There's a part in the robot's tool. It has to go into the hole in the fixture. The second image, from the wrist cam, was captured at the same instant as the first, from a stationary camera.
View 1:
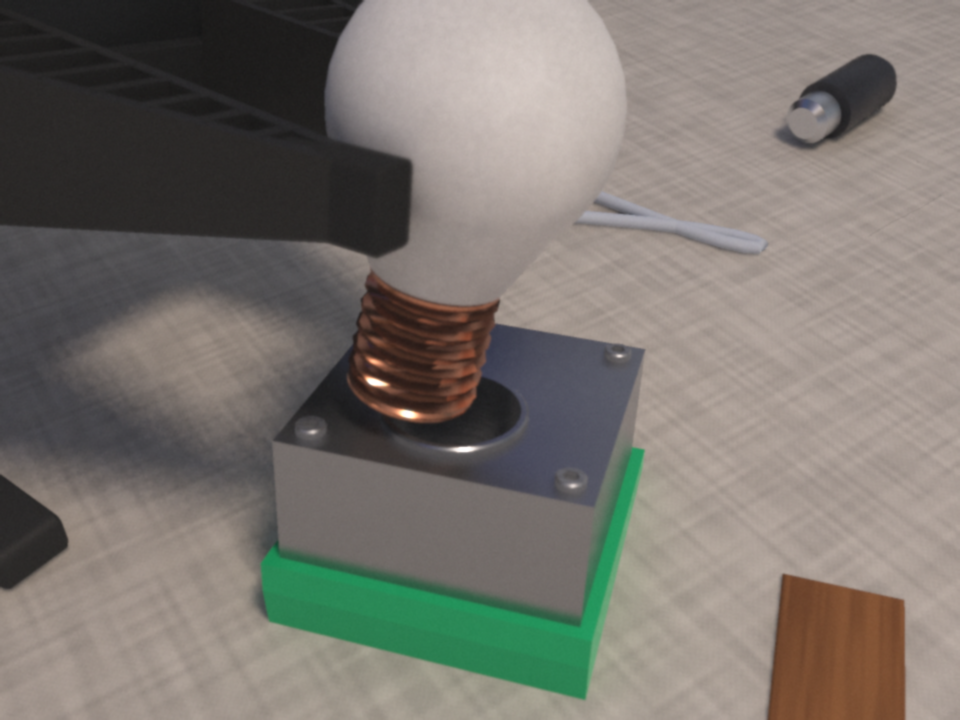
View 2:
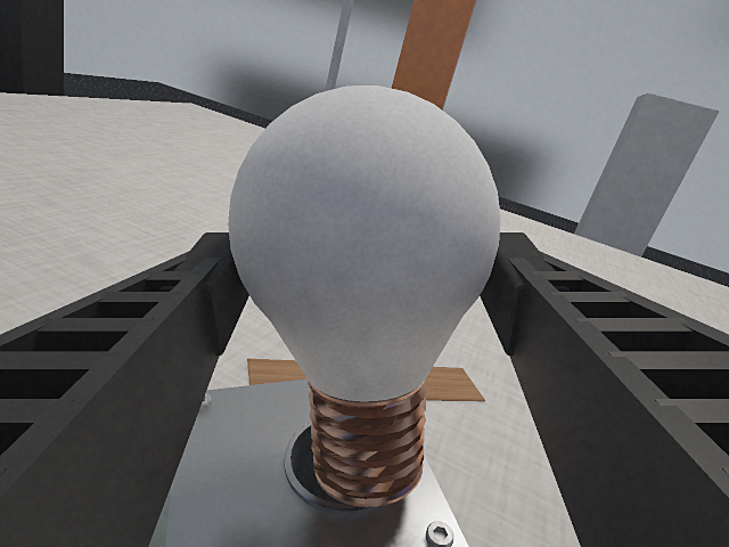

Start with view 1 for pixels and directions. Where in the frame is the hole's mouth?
x=454, y=406
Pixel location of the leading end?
x=409, y=388
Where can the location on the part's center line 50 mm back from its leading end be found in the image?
x=466, y=148
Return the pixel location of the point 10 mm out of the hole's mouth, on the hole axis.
x=455, y=363
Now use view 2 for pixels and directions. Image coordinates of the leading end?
x=368, y=467
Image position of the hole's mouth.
x=345, y=455
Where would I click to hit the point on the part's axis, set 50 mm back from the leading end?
x=365, y=260
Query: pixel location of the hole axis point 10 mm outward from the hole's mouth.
x=347, y=426
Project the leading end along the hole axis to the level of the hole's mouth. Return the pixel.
x=367, y=480
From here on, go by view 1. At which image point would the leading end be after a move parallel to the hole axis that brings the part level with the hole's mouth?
x=409, y=407
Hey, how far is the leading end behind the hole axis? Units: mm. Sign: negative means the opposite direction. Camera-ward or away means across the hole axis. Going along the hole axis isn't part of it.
-1
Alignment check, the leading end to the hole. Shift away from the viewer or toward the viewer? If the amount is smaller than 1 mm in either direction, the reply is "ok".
ok
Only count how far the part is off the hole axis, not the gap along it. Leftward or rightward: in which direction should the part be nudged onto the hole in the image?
Rightward
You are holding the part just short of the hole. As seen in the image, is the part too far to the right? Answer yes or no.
No
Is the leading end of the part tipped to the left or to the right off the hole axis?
left
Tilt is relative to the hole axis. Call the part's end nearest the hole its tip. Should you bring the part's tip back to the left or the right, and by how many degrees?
The right, 10.8°
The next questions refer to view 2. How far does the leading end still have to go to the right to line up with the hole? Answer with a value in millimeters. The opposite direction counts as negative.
-6
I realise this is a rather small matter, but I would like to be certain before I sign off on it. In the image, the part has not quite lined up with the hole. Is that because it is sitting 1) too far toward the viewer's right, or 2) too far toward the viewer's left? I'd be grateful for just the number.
1
